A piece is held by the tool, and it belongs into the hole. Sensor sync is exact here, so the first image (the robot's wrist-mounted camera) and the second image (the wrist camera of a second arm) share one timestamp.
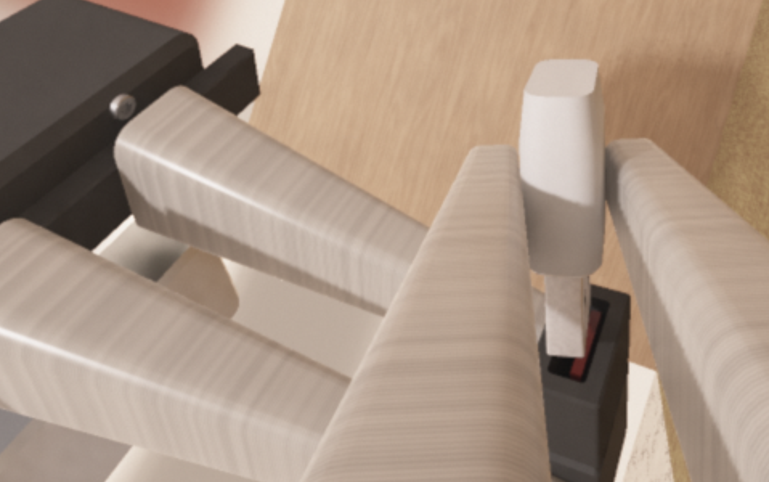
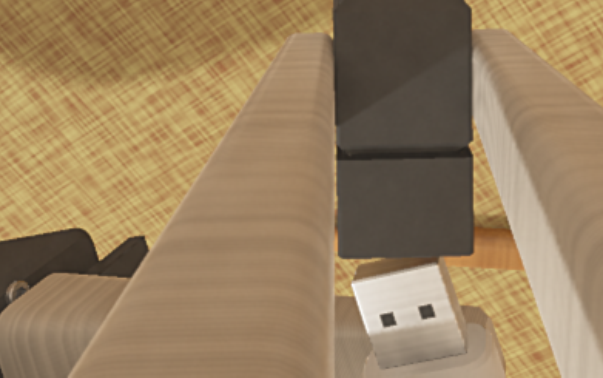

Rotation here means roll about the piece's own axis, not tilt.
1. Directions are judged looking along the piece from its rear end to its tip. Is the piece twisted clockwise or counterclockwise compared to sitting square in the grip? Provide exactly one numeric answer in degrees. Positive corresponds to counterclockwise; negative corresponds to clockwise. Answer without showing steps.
-11
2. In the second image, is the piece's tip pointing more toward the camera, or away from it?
Toward
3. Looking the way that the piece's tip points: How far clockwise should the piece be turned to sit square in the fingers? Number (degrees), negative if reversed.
-11
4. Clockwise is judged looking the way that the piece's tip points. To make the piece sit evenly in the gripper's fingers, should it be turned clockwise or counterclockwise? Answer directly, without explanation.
Counterclockwise
